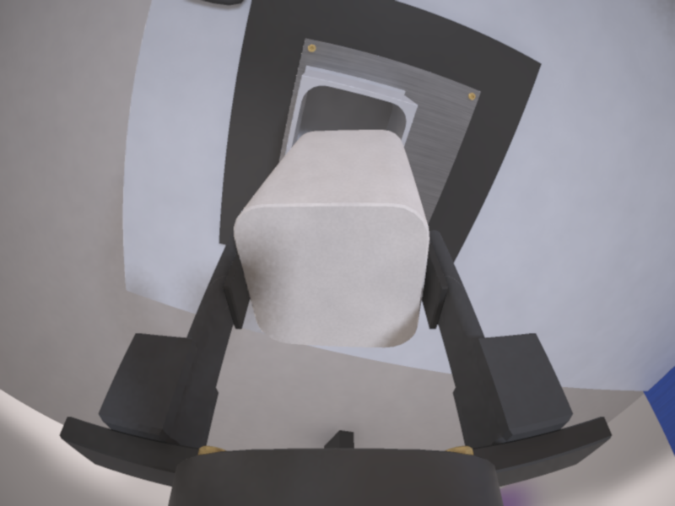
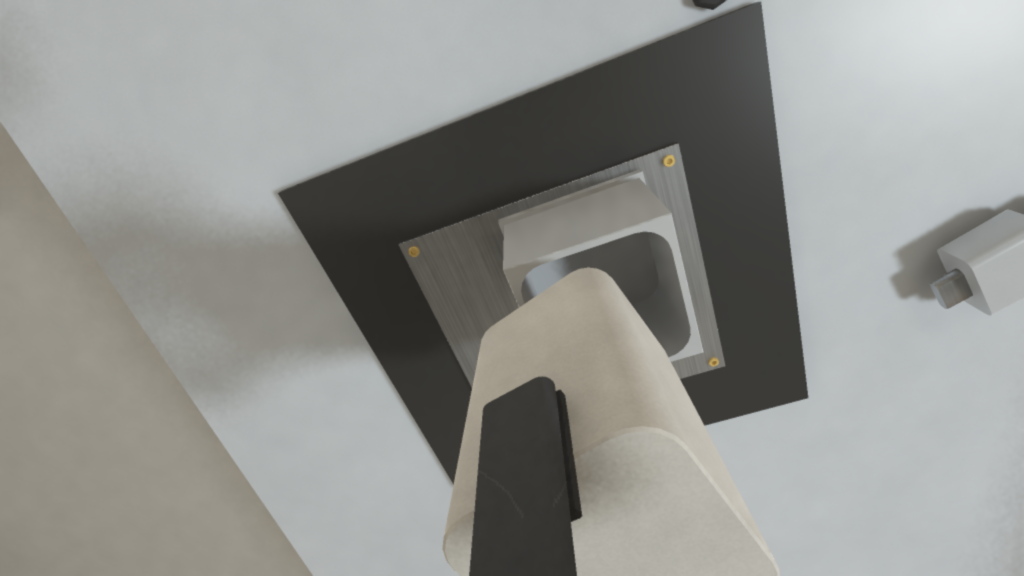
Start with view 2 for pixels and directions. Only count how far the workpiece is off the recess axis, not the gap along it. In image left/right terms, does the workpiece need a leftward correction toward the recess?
No
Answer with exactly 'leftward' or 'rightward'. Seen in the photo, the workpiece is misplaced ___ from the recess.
leftward
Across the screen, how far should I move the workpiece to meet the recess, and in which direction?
15.8 mm to the right
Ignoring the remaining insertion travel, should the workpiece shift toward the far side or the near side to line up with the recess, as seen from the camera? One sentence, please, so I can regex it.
It should shift toward the near side.
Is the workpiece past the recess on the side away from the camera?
Yes
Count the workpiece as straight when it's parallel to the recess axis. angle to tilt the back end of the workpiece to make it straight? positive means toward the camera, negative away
-6°
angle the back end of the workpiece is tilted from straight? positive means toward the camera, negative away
+6°
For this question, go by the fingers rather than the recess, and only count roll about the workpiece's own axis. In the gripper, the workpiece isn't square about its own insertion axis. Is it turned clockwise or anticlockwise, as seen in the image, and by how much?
anticlockwise, 3°
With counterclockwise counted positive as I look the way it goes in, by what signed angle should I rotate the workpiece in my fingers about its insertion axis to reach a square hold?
-3°
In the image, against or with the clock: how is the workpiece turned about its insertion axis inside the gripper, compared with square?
against the clock
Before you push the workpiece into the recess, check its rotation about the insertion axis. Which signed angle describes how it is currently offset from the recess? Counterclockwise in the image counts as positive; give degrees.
+17°
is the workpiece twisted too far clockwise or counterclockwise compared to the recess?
counterclockwise
